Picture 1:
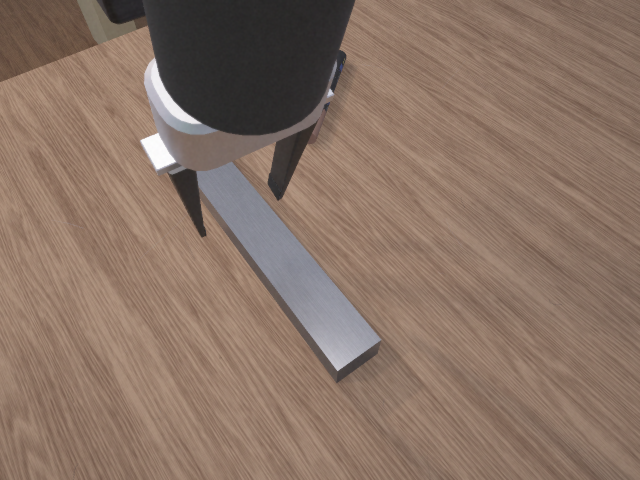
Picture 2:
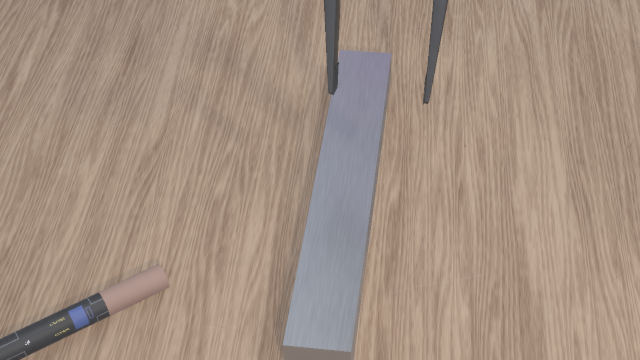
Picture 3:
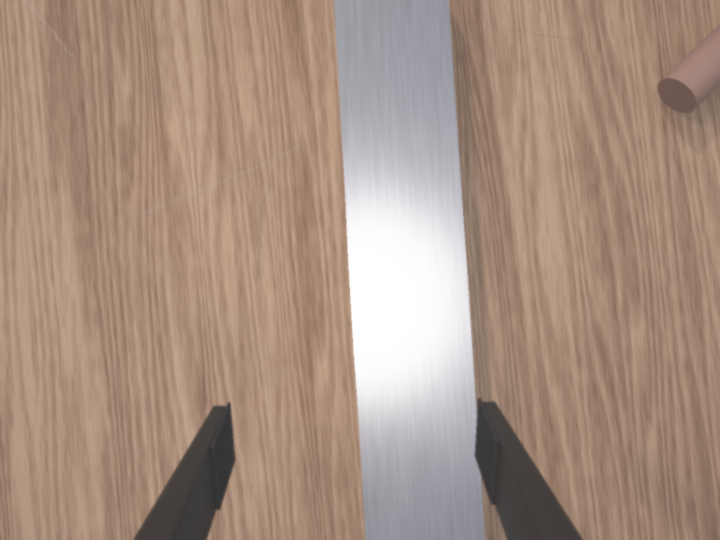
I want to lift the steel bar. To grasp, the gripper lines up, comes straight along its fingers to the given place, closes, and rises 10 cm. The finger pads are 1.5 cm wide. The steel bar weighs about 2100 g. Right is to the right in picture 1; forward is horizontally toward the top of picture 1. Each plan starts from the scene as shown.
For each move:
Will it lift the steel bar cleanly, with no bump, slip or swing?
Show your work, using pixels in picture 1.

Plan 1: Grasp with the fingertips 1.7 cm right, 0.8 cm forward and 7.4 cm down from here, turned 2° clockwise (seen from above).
Open fingertips: (242, 272) and (301, 243)
Their height above the table: 1.0 cm
Way in: clear.
The fingers overlap it by 2.0 cm from their tips.
Width at the pads: 4.0 cm
Once gripped, the pads press on it about 5° from head-on.
Weight: about 2100 g
Center of mass: (260, 237)
That's more twist than the pads can resist.
Answer: No.

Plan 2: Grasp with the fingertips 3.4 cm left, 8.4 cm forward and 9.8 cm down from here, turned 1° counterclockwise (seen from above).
Open fingertips: (200, 216) and (251, 191)
Their height above the table: -1.4 cm
Way in: a finger hits the table at (202, 217).
Answer: No.
